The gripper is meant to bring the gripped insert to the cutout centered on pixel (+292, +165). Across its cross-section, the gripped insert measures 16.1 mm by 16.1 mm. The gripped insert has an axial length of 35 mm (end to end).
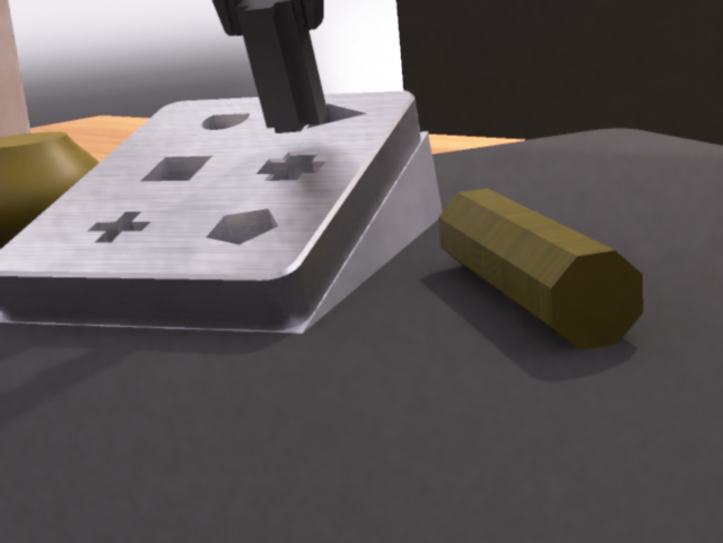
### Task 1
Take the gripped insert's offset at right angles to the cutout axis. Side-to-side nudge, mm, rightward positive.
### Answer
-4.0 mm

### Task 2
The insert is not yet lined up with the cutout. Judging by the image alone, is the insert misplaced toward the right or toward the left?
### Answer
Toward the right

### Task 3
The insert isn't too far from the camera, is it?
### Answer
Yes, it is.

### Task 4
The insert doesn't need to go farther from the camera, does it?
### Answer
No, it doesn't.

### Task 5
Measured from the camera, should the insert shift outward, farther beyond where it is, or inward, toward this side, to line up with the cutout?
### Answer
Inward
